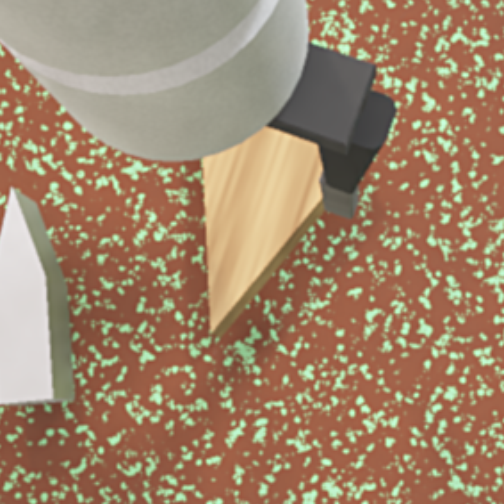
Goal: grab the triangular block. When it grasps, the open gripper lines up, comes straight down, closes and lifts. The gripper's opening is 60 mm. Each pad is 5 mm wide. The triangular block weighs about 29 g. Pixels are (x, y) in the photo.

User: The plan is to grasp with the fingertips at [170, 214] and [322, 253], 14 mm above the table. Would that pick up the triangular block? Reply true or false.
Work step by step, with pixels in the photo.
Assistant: Way in: clear.
The fingers overlap it by 4 mm from their tips.
Width at the pads: 32 mm
Once gripped, the pads press on it about 20° from head-on.
Weight: about 29 g
Center of mass: [261, 200], 15 mm horizontally from the middle of where it's gripped
The pads can hold that.
Answer: true
